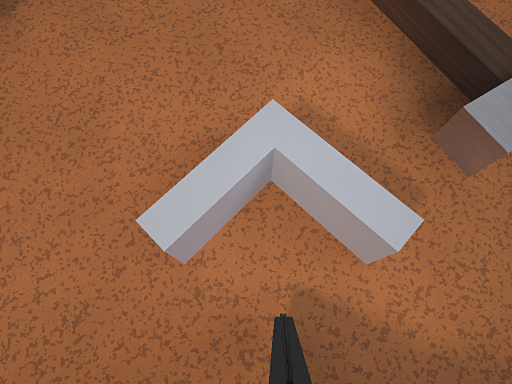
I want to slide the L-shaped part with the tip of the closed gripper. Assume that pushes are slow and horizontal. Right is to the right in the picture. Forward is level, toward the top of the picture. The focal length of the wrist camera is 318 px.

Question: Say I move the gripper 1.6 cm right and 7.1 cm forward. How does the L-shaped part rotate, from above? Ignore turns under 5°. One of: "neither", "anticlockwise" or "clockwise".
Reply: anticlockwise
